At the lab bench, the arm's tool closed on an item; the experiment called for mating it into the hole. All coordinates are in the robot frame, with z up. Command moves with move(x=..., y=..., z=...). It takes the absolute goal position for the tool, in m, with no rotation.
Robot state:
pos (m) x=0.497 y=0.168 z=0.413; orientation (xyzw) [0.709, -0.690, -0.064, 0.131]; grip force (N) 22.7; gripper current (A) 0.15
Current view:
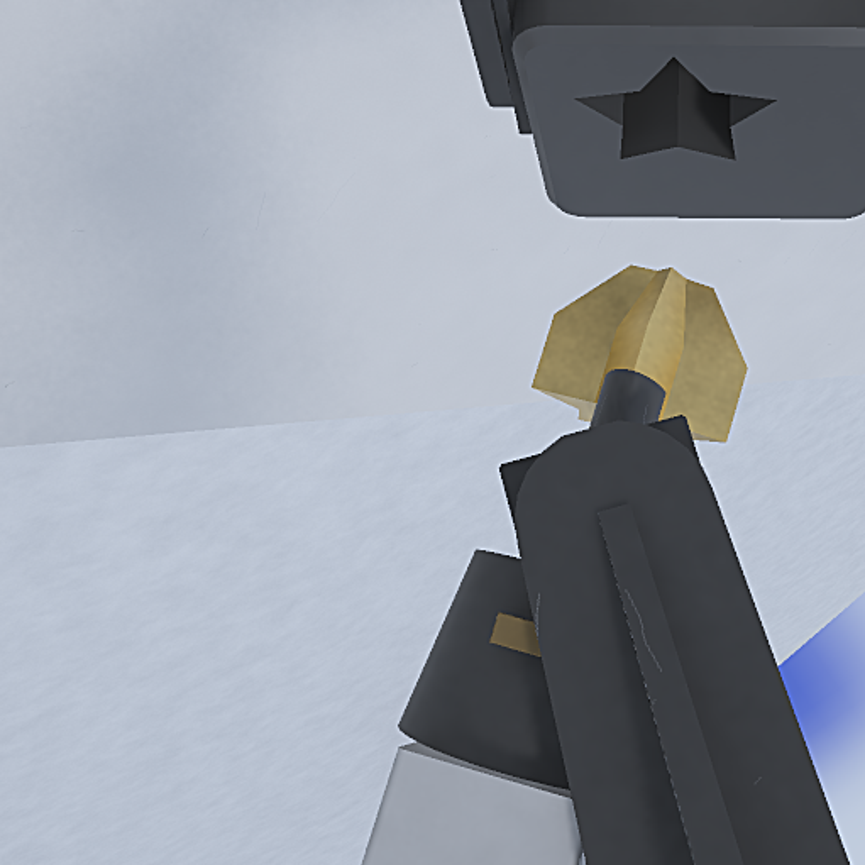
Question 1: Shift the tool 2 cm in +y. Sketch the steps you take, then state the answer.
Now at x=0.497 y=0.168 z=0.413
Move by x=0.000 y=0.020 z=0.000
x: 0.497 + 0.000 = 0.497
y: 0.168 + 0.020 = 0.188
z: 0.413 + 0.000 = 0.413
Answer: move(x=0.497, y=0.188, z=0.413)
